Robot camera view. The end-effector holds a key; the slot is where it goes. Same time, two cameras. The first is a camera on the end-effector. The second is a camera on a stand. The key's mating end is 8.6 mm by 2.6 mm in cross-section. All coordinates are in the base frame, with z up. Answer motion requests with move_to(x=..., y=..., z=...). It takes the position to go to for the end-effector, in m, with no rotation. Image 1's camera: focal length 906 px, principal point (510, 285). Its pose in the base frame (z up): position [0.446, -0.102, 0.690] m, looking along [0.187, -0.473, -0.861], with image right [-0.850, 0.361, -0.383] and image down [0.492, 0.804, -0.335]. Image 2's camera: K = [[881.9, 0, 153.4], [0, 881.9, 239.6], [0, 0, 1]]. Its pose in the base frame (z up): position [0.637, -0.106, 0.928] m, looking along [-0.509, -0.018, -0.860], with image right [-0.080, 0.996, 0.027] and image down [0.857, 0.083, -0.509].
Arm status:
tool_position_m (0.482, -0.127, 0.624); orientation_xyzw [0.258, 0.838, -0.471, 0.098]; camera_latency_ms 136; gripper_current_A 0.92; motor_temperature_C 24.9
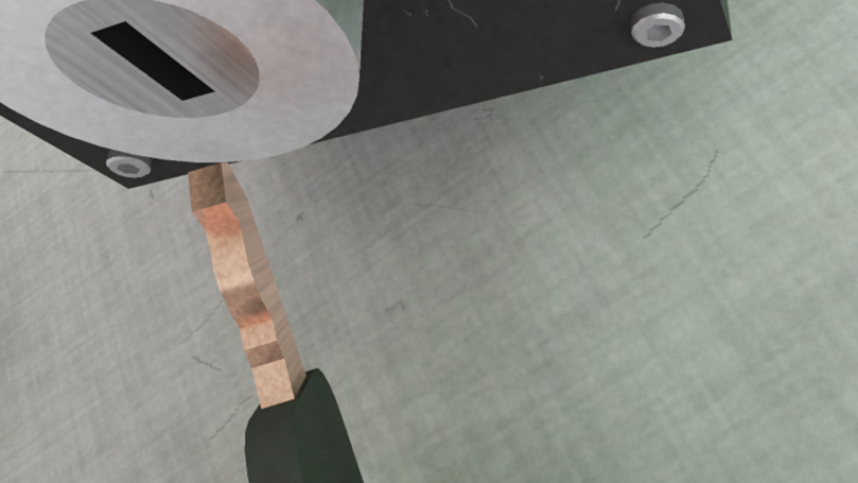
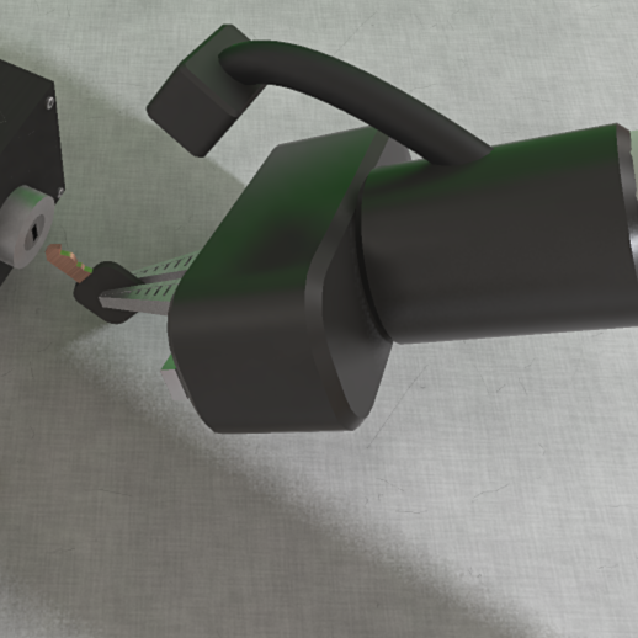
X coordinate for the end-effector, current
0.482 m
